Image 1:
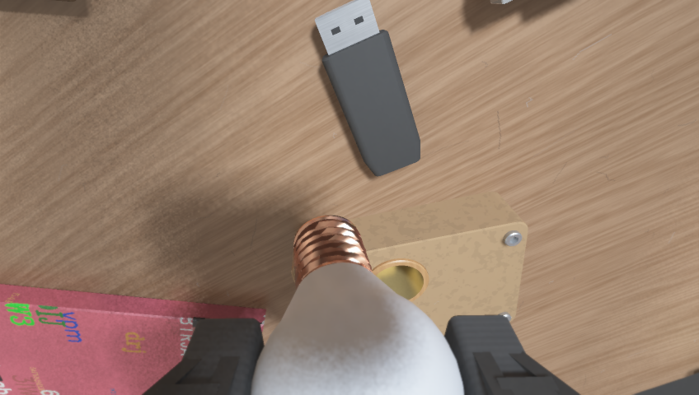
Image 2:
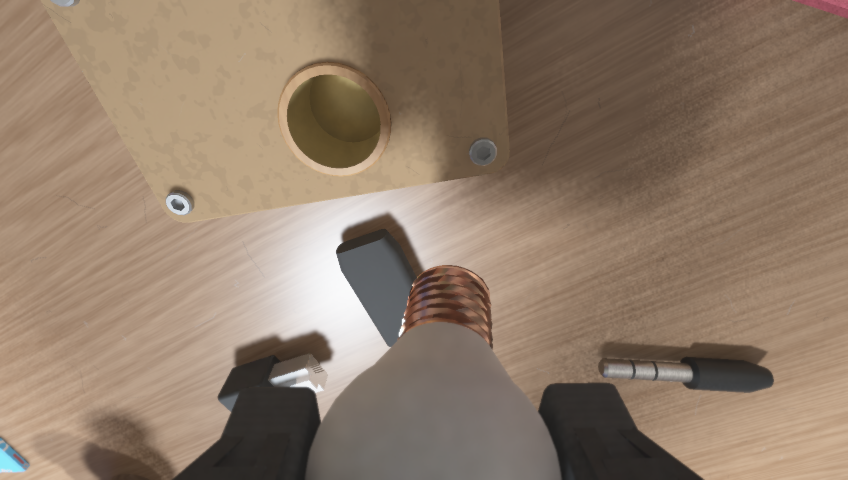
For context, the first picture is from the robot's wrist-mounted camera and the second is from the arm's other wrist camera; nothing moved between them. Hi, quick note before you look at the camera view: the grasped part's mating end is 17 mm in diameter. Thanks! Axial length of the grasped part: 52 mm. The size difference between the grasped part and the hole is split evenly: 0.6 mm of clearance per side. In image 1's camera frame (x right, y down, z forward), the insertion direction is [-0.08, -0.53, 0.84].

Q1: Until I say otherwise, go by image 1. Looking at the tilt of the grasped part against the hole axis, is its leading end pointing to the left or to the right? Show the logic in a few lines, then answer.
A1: Leading end at [326, 240]
30 mm back along its center line: [348, 351]
If it were straight, that would be at [331, 353]
The difference has a component of 17.2 px to the right
At about 5.81 px/mm, that's 17.2 / 5.81 = 3.0 mm
Its tail end leans asin(3.0 / 30) = 6° that way, so its leading end points to the left
Final answer: left
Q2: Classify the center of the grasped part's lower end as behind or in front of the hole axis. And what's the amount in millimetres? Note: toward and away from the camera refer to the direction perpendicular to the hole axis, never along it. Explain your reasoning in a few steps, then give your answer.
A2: Image 1: leading end at [326, 240], hole at [397, 285]
Image 2: leading end at [449, 296], hole at [334, 124]
Let g be the gap along the axis, d the offset away from image 1's camera, and s the offset to the right in image 1
s ≈ -17.5 mm
In image 1 it looks -14.3 mm out along the axis: 0.75 g + 0.66 d + 0.07 s = -14.3
In image 2 it looks 13.1 mm out along the axis: 0.35 g - 0.6 d + 0.72 s = 13.1
Solving: g = 13.4 mm, d = -35.0 mm
Final answer: 35.0 mm in front
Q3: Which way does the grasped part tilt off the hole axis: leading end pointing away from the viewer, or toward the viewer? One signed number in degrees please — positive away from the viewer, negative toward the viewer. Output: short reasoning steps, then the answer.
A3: If it were straight, the grasped part would be seen about 39° from end-on
It's seen about 40° from end-on
Its tail end leans 40 - 39 = 1° away from the viewer, so its leading end points toward the viewer
Final answer: -1
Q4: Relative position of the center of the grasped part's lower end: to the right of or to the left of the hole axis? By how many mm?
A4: 17.5 mm left
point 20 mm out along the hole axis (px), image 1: [411, 337]
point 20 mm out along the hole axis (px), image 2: [306, 161]
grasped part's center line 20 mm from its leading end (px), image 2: [442, 373]
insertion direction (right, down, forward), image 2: [0.01, -0.53, 0.85]
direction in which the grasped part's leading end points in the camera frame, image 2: [0.12, -0.52, 0.85]
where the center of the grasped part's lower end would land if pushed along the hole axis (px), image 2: [447, 260]
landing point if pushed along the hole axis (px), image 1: [325, 211]
